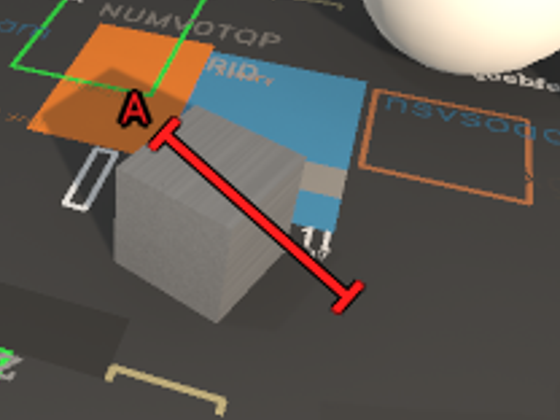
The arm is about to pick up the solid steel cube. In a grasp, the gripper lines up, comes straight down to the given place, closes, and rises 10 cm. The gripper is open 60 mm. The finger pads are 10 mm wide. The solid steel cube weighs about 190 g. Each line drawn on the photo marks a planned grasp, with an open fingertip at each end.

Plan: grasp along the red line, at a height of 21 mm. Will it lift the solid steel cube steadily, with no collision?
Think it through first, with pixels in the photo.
Open fingertips: [164, 133] and [348, 297]
Way in: clear.
The fingers overlap it by 8 mm from their tips.
Width at the pads: 30 mm
Once gripped, the pads press on it about 5° from head-on.
Weight: about 190 g
Center of mass: [205, 211], 3 mm horizontally from the middle of where it's gripped
The pads can hold that.
Answer: Yes.
